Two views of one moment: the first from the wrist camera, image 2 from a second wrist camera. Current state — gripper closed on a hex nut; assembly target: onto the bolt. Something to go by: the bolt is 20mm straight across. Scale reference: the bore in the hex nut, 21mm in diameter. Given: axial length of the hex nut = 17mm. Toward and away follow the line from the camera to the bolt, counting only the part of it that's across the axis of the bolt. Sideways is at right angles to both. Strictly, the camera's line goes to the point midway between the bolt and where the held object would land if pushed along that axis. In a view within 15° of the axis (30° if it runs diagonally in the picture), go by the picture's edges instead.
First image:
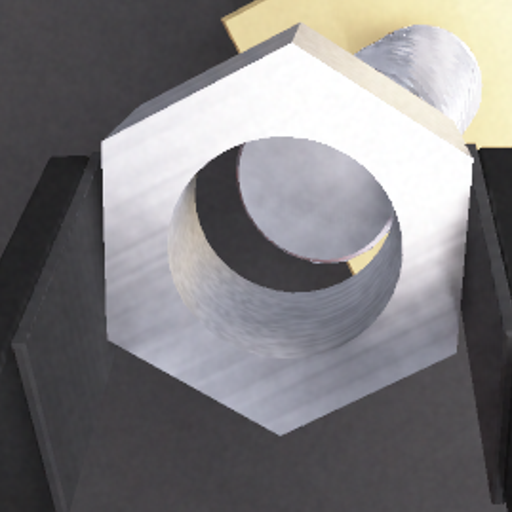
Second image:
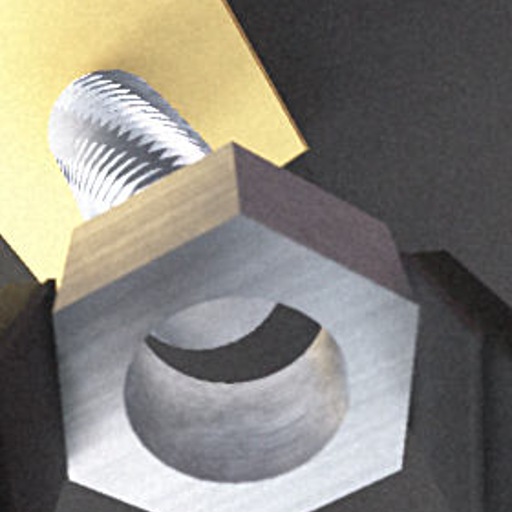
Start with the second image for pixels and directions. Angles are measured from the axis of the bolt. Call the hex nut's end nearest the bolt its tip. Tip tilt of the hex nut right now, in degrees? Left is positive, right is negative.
-15°
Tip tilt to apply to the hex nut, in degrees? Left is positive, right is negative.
+15°
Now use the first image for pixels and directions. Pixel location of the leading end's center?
(295, 199)
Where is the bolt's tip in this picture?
(315, 183)
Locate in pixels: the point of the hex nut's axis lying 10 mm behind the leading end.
(290, 227)
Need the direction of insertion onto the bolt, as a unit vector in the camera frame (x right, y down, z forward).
[0.25, -0.32, 0.91]
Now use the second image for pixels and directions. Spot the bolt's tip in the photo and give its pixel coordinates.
(212, 277)
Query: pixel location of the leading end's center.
(231, 302)
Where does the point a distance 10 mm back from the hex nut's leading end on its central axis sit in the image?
(235, 354)
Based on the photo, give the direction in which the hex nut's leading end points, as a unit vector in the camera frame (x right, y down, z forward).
[-0.08, -0.49, 0.87]
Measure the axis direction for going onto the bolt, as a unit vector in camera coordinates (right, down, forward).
[-0.35, -0.43, 0.84]
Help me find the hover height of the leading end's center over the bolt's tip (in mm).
6.5
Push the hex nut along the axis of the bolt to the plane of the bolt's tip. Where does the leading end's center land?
(213, 277)
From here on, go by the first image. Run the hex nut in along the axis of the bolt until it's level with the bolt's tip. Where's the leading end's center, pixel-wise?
(314, 182)
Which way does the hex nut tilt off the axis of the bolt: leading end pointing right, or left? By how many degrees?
16 degrees left
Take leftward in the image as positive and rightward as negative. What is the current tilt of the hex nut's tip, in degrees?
16°
